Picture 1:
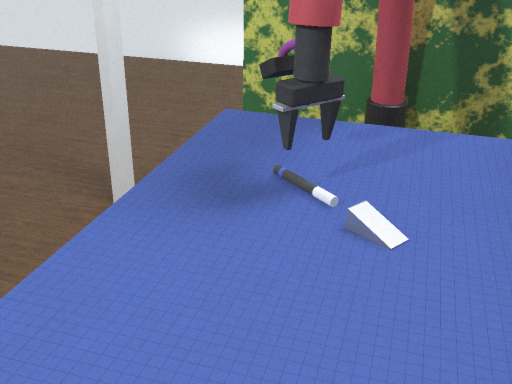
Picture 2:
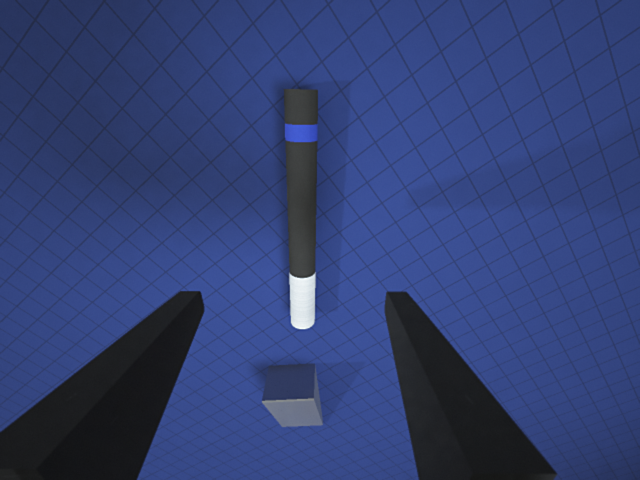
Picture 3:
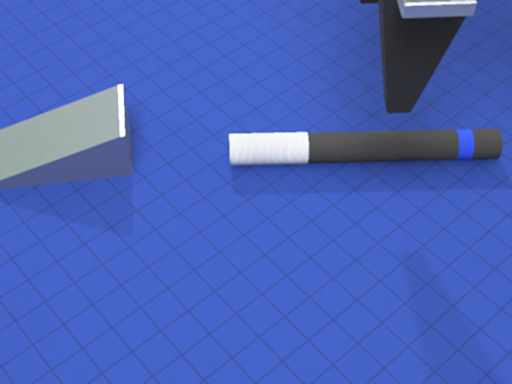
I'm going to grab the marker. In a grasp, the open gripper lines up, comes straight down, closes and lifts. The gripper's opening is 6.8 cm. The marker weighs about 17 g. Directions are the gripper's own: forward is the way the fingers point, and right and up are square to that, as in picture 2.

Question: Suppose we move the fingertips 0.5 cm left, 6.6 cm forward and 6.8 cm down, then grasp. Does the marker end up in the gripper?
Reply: Yes

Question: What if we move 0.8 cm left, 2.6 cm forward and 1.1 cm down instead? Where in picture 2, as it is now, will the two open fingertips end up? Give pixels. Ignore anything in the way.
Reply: (210, 283) and (354, 283)

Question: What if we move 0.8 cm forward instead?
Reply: (210, 287) and (381, 287)

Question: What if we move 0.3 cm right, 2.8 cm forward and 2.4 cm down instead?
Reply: (237, 302) and (374, 303)

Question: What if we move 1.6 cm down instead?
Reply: (210, 332) and (381, 332)

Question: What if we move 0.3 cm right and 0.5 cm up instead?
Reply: (208, 289) and (394, 290)

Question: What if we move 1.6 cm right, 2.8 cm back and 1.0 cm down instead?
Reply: (227, 384) and (453, 386)

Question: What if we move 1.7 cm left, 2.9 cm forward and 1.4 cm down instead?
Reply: (194, 285) and (334, 286)
